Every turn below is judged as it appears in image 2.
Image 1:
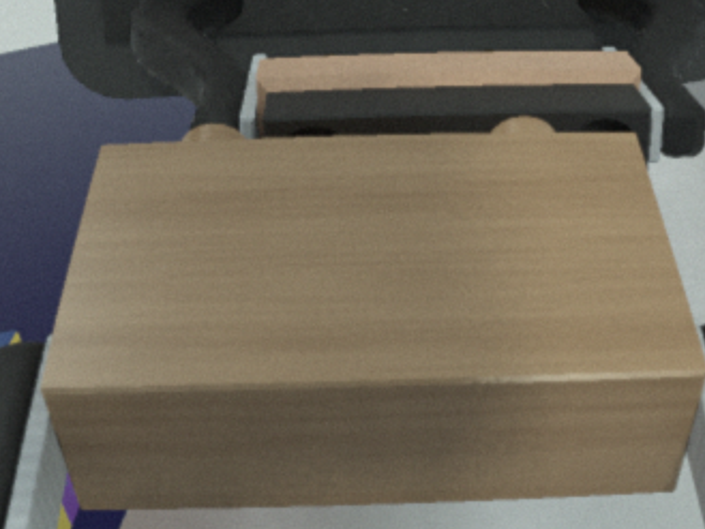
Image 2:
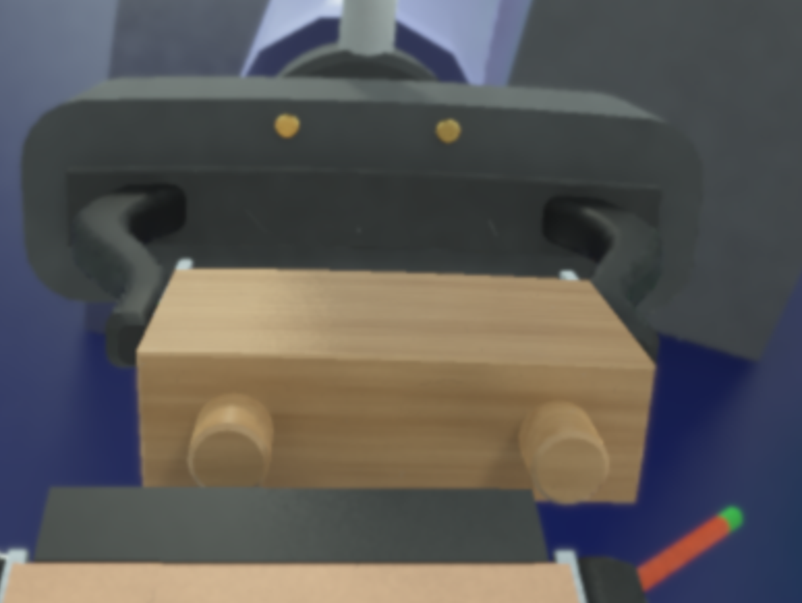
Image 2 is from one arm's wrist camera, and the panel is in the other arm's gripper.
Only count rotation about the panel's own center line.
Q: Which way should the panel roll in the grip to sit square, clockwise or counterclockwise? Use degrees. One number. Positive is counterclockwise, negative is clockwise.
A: 0
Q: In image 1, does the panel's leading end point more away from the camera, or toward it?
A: Away
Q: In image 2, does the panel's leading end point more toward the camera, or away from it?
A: Toward
